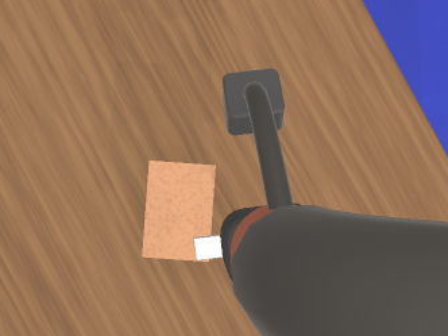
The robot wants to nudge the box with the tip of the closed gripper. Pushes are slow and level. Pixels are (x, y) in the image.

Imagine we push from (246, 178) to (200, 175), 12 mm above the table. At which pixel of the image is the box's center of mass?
(179, 213)

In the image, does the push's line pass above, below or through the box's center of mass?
Above it

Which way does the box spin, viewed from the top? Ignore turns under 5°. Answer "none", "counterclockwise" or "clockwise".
counterclockwise
